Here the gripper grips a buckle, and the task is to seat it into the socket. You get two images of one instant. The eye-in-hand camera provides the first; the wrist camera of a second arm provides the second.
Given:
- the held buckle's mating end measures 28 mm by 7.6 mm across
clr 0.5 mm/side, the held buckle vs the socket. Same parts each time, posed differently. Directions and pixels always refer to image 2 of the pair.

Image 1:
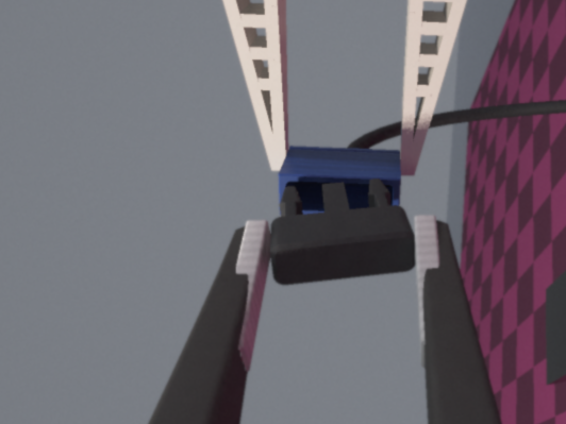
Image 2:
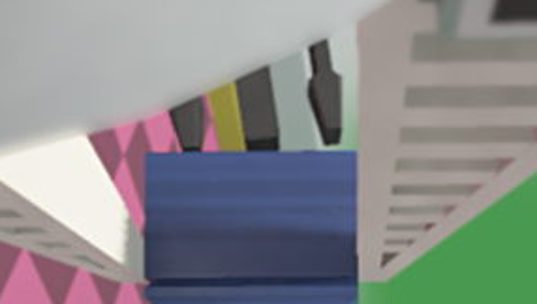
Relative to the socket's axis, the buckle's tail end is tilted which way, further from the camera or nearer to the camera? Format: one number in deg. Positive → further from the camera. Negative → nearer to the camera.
2
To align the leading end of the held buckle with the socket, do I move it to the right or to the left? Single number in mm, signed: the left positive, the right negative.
1.3
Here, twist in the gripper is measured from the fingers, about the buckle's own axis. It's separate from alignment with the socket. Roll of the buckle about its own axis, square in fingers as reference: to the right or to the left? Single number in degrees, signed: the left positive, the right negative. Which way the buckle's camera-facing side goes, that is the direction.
0
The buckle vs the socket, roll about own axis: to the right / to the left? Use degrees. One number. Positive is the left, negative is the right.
-4
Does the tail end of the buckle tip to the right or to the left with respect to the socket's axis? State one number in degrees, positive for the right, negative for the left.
-9
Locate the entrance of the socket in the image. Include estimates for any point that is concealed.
(255, 162)
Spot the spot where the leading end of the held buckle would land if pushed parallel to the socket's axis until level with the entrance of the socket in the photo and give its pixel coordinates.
(263, 159)

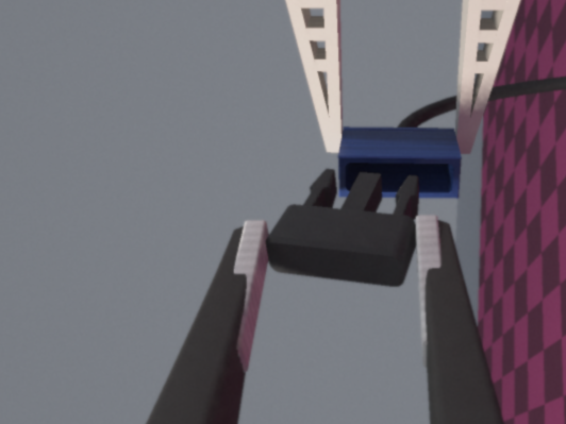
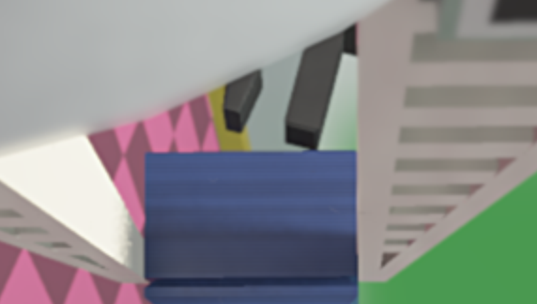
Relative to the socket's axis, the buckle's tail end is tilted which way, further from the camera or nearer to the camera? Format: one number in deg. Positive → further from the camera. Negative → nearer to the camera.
7
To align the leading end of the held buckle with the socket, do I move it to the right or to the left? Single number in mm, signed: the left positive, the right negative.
7.3
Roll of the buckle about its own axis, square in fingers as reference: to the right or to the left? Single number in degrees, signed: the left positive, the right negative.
-1
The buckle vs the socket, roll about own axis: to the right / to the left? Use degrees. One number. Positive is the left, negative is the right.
-3
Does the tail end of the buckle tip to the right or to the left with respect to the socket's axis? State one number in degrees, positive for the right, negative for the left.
14
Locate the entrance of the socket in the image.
(255, 162)
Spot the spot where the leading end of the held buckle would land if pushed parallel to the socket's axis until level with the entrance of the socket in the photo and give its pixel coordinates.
(300, 162)

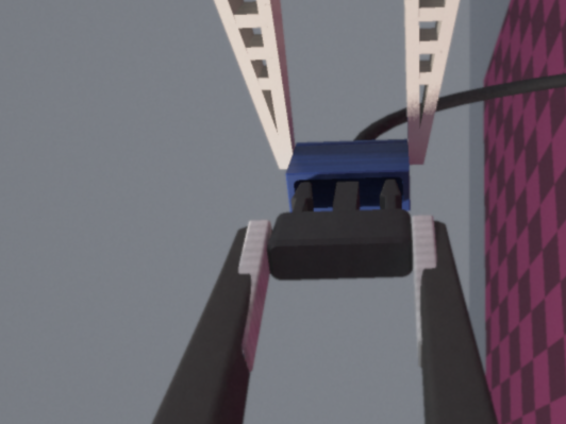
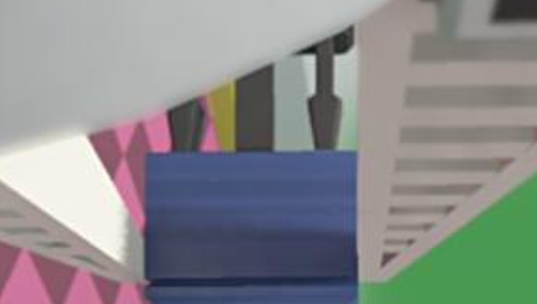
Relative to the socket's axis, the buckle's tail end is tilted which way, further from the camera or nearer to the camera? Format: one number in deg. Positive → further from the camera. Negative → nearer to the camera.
0
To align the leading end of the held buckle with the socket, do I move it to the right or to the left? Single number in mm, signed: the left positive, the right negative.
0.0
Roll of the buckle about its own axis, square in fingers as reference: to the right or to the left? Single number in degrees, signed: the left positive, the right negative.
0
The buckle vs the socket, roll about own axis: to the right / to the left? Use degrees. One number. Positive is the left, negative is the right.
0
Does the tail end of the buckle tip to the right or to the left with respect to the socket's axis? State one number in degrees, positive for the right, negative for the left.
0
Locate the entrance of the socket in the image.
(255, 162)
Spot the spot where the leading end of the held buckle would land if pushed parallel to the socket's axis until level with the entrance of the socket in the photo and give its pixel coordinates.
(255, 162)

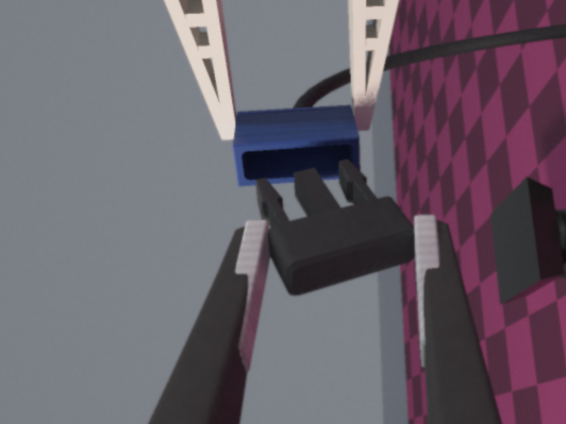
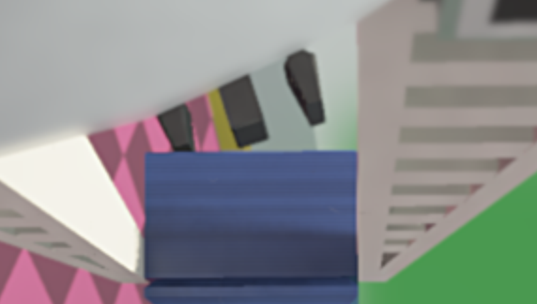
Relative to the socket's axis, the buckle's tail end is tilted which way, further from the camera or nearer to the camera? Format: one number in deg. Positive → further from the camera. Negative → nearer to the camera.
11
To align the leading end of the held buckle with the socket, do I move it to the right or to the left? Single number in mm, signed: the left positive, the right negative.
-0.6
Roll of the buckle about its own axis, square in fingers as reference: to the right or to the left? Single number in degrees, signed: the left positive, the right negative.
6
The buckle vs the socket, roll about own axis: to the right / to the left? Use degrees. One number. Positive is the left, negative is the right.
1
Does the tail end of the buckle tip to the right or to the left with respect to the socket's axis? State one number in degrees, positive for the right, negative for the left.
-17
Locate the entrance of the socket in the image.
(255, 162)
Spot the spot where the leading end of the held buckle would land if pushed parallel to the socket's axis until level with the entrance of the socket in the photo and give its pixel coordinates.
(251, 168)

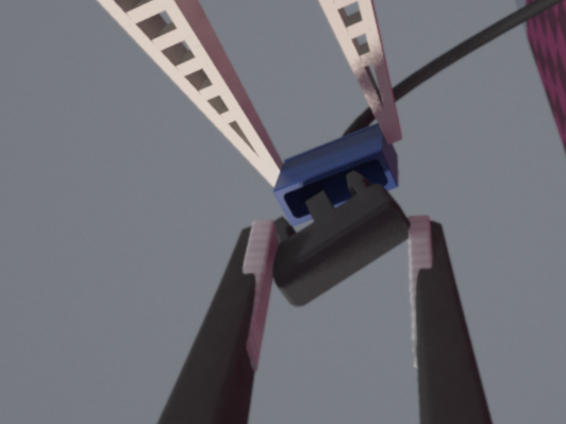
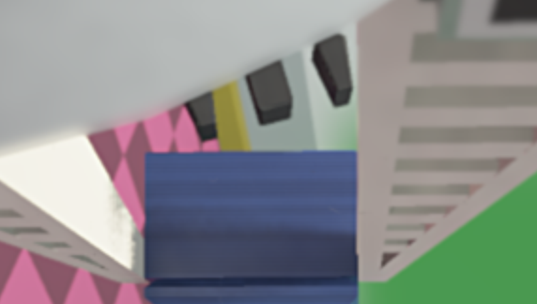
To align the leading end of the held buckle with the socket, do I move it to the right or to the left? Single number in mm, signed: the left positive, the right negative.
3.4
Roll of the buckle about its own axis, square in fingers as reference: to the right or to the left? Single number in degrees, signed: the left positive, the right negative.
-28
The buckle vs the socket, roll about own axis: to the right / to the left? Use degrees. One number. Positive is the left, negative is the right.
-6
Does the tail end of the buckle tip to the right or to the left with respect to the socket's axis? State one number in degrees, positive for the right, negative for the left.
-16
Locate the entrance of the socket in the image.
(255, 162)
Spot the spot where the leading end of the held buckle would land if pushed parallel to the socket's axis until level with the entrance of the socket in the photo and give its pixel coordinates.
(276, 162)
